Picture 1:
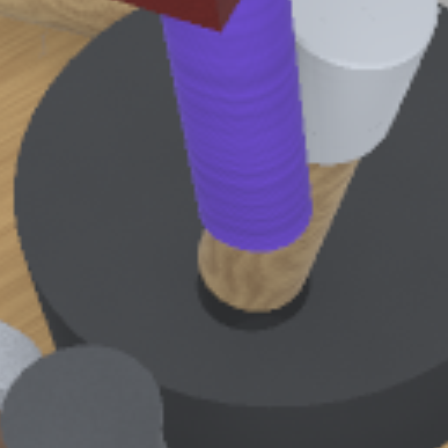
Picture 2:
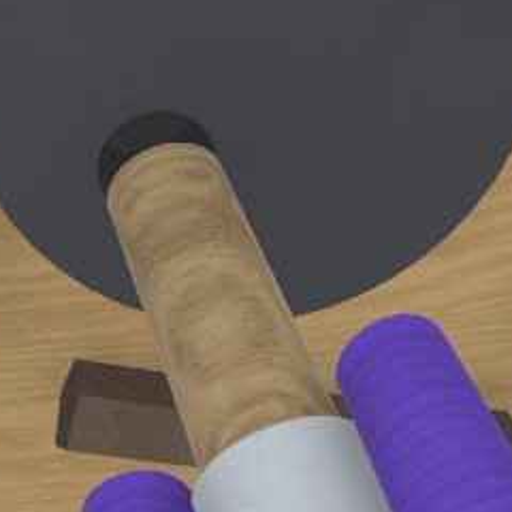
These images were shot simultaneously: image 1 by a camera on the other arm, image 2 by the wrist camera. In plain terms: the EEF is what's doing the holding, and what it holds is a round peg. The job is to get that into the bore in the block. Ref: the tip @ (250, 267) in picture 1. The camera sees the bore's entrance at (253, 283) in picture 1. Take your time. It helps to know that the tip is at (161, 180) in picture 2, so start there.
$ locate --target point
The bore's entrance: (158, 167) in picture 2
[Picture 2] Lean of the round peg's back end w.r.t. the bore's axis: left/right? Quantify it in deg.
right, 4 degrees
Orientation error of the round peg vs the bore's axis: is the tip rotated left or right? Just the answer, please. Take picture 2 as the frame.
left
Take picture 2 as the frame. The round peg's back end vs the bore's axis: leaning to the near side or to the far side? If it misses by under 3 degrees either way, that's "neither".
far side
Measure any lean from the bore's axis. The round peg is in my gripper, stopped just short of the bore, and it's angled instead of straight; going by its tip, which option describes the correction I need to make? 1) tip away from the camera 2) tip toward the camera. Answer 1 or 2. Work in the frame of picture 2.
1
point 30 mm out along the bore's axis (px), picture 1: (235, 163)
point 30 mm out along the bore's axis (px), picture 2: (191, 276)
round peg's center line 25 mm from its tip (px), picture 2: (214, 309)
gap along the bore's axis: 4 mm
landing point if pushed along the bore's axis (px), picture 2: (157, 166)
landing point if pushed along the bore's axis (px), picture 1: (253, 282)
